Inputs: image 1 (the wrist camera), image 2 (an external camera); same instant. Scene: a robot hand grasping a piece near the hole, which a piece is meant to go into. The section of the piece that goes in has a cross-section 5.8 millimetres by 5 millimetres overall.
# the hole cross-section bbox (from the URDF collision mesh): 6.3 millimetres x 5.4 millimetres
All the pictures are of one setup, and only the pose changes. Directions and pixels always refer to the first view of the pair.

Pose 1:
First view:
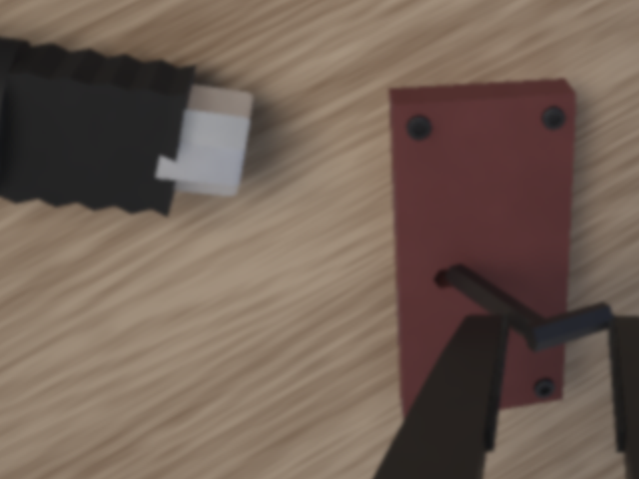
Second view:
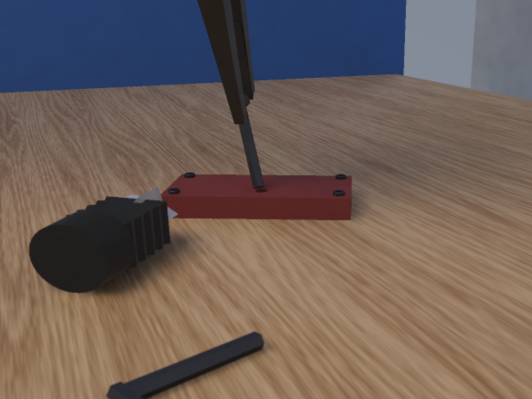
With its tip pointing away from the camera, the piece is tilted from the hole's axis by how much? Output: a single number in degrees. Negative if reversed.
10

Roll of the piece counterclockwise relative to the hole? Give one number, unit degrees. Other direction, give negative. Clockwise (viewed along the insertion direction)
0

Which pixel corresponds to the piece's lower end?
(455, 274)

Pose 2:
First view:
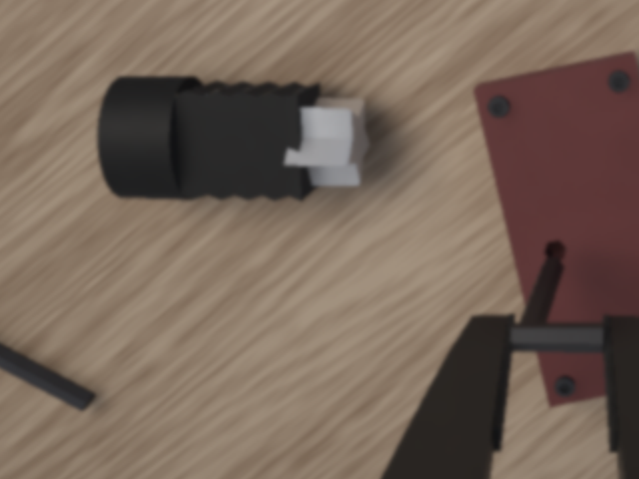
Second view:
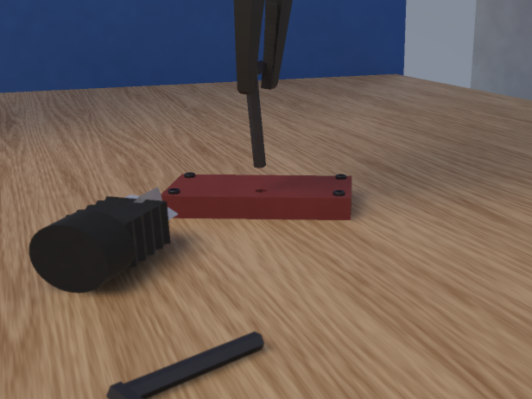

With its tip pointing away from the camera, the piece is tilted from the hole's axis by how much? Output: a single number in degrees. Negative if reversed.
1

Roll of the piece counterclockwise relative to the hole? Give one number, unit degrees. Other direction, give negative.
-11

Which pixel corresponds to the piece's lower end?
(553, 266)
